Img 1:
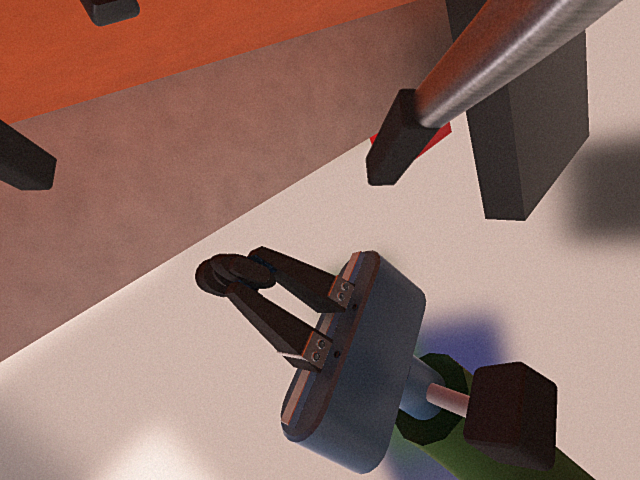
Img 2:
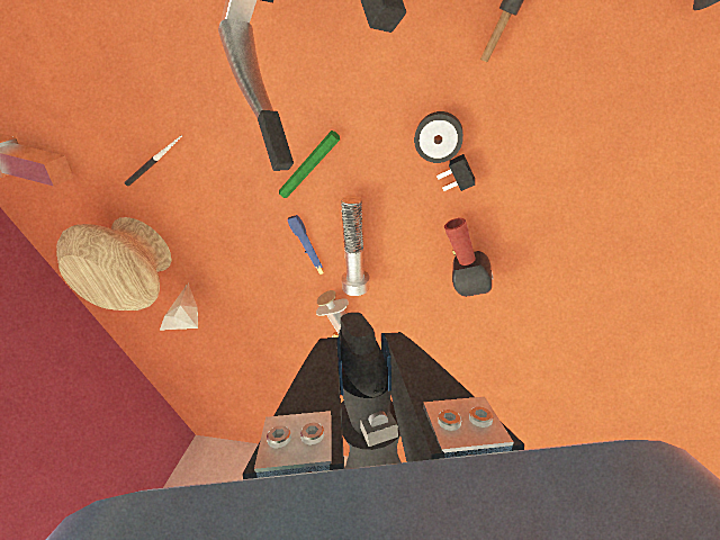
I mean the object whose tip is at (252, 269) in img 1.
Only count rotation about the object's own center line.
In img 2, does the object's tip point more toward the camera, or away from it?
Toward
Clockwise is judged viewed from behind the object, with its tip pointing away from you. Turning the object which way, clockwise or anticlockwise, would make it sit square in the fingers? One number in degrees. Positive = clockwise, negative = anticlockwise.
-12
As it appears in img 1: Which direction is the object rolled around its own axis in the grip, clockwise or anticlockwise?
Anticlockwise
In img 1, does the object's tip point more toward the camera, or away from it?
Toward
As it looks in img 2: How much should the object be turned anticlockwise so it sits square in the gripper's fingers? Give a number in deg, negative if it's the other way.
-12
